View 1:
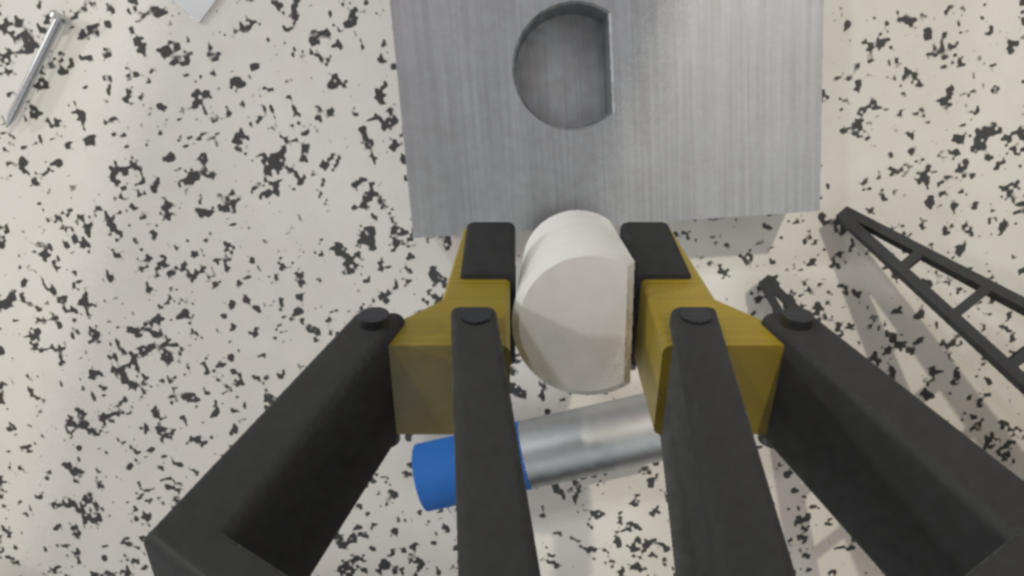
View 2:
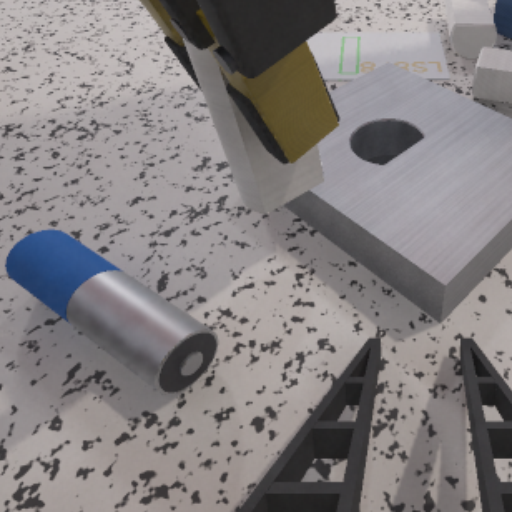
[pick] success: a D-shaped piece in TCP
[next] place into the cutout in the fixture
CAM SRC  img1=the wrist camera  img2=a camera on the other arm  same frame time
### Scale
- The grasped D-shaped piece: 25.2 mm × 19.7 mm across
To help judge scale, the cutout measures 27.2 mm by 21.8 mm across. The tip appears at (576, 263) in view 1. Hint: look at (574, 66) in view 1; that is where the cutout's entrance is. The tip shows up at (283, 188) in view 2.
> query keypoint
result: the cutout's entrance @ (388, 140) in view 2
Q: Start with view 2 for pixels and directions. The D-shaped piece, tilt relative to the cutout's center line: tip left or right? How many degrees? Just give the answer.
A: 1 deg right
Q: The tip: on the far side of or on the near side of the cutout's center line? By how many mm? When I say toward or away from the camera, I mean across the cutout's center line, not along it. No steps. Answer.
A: 26 mm to the near side
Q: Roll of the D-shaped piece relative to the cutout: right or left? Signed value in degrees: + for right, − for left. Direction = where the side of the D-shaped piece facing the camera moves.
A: -4
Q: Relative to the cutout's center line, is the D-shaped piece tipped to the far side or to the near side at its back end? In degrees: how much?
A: 1 deg to the far side
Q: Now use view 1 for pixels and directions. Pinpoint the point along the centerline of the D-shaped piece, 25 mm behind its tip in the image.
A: (581, 286)
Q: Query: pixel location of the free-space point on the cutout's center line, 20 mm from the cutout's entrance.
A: (580, 59)
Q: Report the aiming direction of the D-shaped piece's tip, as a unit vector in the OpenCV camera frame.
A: [0.05, -0.22, 0.98]
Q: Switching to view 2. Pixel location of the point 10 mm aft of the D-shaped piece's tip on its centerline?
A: (276, 163)
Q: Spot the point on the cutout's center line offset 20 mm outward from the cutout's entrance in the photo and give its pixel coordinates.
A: (386, 91)
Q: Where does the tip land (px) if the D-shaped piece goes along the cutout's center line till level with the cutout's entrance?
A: (286, 199)
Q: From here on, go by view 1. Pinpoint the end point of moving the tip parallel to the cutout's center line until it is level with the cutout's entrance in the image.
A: (575, 259)
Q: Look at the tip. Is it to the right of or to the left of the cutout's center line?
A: Right
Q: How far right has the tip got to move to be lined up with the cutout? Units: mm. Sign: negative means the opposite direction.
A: -1
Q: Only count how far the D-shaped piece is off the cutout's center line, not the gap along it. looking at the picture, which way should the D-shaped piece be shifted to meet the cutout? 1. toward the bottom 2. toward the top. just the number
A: 2
